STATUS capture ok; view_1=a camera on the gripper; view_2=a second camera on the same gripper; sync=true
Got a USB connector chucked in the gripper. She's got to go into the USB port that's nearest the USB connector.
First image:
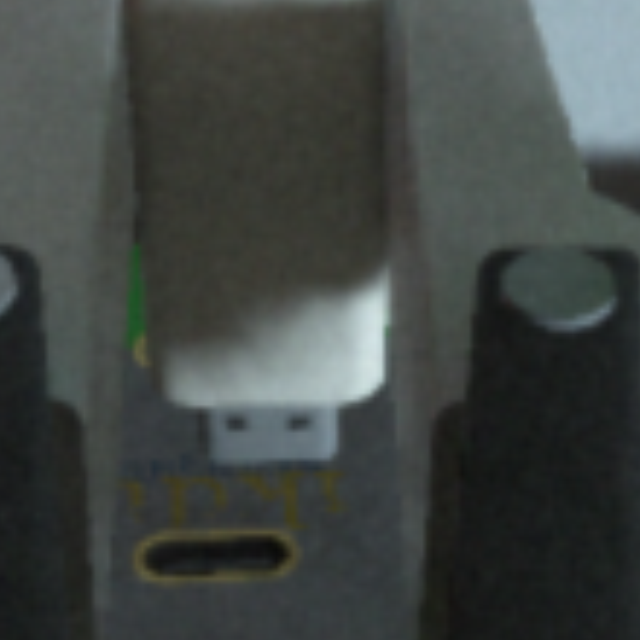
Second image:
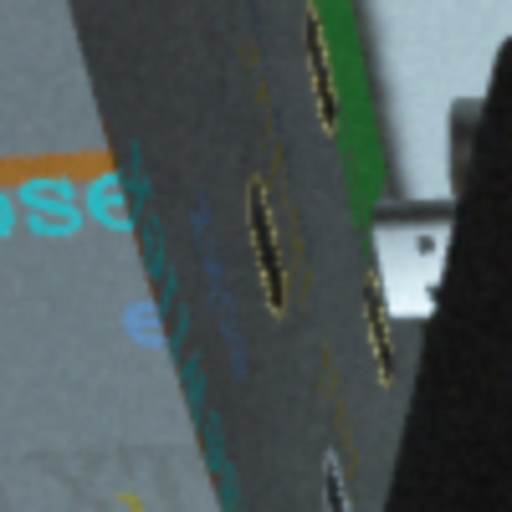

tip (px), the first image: x=269, y=449
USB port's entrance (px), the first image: x=215, y=556
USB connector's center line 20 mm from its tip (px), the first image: x=261, y=182
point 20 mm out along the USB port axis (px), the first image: x=199, y=300
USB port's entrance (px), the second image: x=267, y=246
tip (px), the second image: x=381, y=260
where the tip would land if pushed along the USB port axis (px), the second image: x=286, y=265
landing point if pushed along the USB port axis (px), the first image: x=272, y=523

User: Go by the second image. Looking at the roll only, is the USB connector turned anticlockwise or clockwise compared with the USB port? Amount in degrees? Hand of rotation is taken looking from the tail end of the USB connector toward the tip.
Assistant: clockwise, 2°

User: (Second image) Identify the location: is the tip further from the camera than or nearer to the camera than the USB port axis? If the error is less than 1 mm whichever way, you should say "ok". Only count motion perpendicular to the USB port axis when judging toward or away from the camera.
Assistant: further

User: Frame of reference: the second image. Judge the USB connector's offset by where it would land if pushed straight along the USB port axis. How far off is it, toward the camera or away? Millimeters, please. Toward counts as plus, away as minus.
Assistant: -4.3 mm

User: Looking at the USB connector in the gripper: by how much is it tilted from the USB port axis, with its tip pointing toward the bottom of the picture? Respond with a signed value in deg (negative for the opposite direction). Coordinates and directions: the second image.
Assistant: -1

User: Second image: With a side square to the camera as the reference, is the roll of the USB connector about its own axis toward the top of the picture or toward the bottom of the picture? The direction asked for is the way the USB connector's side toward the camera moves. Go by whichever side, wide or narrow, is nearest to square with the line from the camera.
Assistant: down

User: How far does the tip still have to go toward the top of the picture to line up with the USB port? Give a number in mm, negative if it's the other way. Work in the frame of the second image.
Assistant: +1.2

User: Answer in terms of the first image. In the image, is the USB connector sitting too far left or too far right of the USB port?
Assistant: Right

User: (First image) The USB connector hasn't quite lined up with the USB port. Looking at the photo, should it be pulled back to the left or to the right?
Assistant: It should be pulled back to the left.
